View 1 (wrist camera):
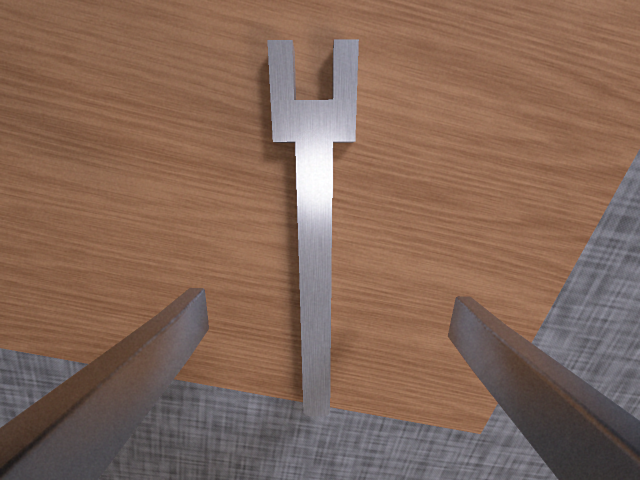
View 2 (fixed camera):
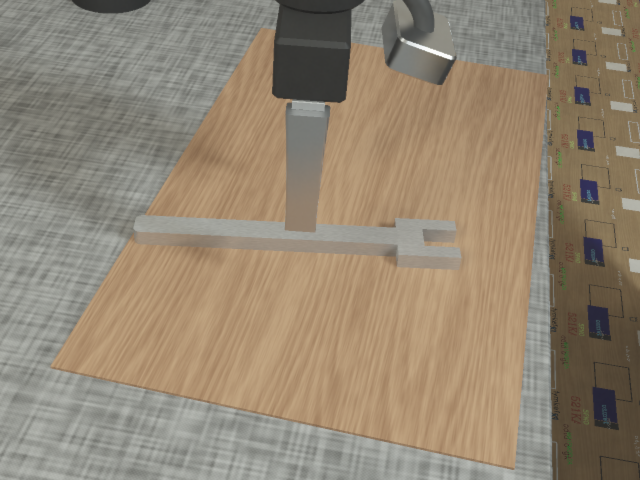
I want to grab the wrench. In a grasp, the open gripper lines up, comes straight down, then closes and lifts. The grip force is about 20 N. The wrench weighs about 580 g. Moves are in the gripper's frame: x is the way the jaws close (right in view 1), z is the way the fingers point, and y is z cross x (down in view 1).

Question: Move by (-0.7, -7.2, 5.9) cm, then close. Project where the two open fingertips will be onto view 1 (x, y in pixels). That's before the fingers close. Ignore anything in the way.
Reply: (225, 144) and (412, 150)

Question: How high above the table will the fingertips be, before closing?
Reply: 0.7 cm

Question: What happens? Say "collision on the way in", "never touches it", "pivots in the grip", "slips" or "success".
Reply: pivots in the grip

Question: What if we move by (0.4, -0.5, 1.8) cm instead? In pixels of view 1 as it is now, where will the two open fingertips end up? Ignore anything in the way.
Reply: (228, 281) and (444, 288)

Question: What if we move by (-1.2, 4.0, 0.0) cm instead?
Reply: (190, 380) and (412, 387)
